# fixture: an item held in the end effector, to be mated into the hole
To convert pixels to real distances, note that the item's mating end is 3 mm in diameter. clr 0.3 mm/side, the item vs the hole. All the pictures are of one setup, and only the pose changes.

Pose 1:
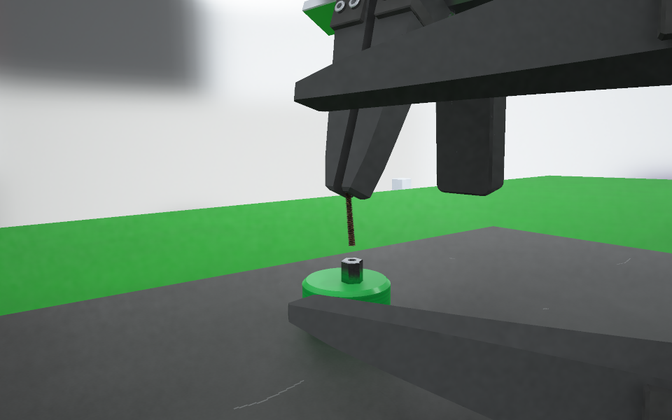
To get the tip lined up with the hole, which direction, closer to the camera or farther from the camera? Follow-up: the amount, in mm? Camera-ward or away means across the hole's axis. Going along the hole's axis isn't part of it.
Farther, 1.0 mm
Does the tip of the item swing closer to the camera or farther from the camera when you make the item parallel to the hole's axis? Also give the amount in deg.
Farther, 3 degrees
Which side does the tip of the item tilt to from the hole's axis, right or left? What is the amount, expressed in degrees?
Right, 4 degrees
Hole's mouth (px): [352, 260]

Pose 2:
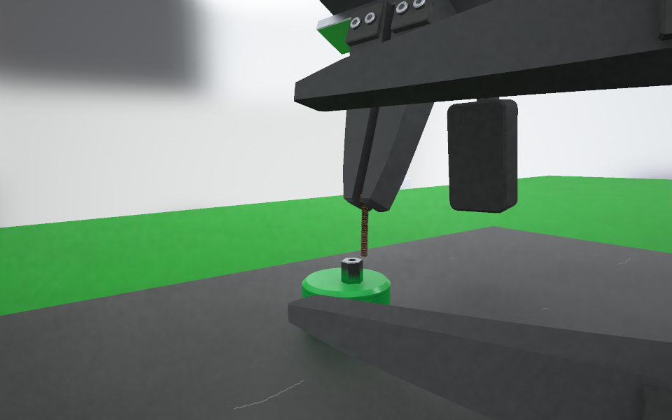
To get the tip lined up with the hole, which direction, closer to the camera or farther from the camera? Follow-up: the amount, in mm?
Farther, 0.1 mm
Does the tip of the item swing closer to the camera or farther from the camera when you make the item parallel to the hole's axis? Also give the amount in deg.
Closer, 8 degrees
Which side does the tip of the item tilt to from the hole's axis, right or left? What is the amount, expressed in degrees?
Left, 1 degree
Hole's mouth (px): [352, 260]

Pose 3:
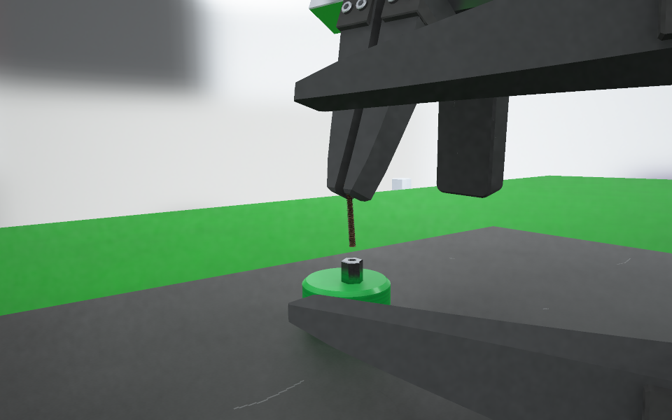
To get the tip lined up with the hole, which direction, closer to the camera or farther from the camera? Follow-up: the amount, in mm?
Closer, 1.5 mm
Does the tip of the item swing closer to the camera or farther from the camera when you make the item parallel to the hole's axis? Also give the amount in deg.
Farther, 3 degrees
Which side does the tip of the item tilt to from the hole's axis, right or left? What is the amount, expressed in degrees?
Right, 3 degrees
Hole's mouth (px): [352, 260]

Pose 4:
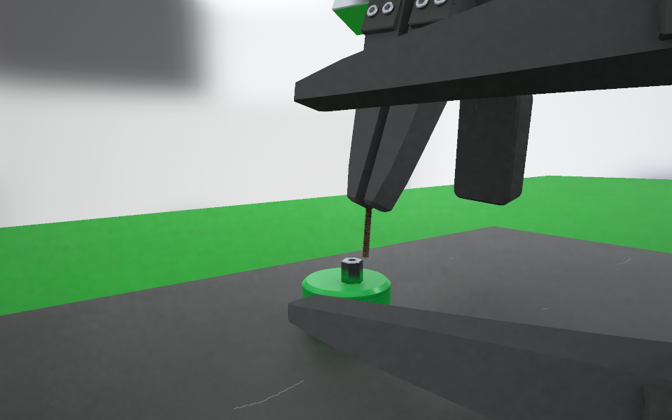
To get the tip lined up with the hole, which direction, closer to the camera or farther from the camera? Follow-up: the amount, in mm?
Farther, 1.3 mm
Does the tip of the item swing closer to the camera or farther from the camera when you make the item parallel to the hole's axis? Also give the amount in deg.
Farther, 2 degrees
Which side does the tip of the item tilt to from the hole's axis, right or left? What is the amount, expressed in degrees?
Left, 4 degrees
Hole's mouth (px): [352, 260]

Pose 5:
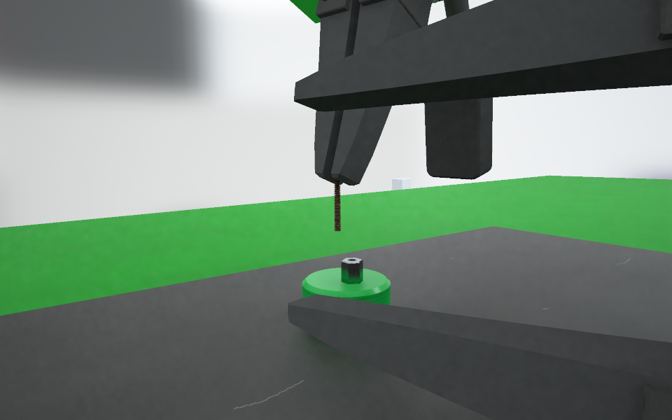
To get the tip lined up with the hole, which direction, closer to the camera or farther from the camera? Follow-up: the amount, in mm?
Closer, 4.6 mm
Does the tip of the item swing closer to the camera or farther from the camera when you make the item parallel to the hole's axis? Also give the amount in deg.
0 degrees
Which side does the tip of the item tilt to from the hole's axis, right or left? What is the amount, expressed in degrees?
0 degrees
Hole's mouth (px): [352, 260]

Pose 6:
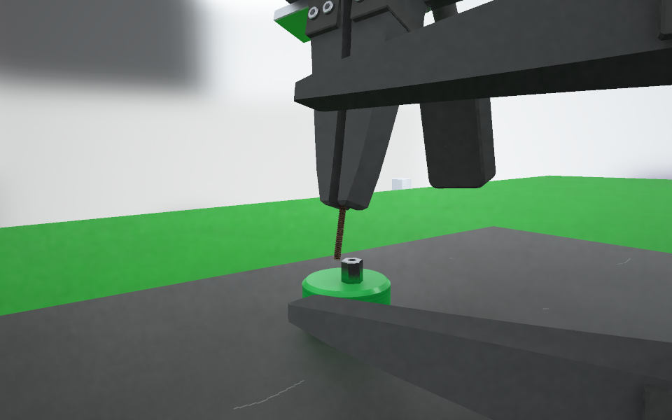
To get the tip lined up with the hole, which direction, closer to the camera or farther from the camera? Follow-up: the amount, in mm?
Farther, 6.4 mm
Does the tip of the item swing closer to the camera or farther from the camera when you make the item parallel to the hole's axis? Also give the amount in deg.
Farther, 1 degree
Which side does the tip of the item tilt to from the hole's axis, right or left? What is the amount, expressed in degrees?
Left, 7 degrees
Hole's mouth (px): [352, 260]

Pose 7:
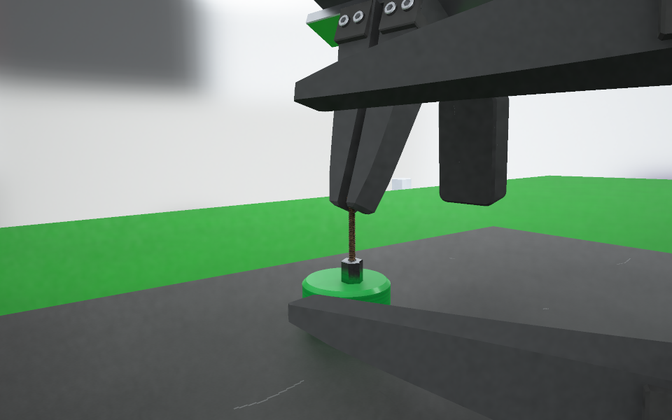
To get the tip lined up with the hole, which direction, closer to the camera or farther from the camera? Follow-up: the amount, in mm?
0.0 mm
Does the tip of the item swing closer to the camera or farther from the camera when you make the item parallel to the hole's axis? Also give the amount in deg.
0 degrees
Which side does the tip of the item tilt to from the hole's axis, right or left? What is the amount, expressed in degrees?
0 degrees
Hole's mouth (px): [352, 260]

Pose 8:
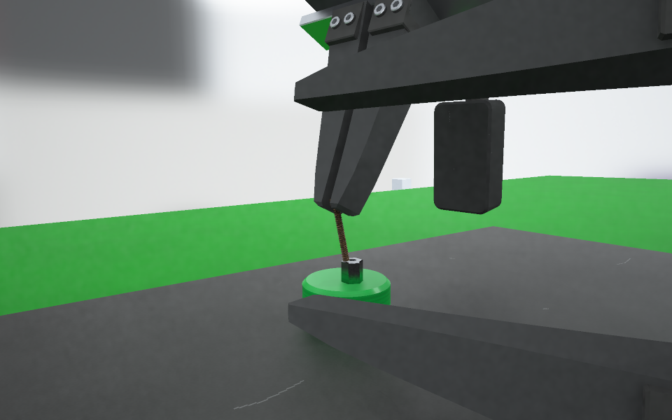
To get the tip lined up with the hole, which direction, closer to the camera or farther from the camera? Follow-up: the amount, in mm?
Farther, 2.3 mm
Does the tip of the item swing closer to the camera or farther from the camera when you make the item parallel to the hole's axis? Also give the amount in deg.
Closer, 2 degrees
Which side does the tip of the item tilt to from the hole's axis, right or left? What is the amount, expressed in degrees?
Right, 10 degrees
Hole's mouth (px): [352, 260]
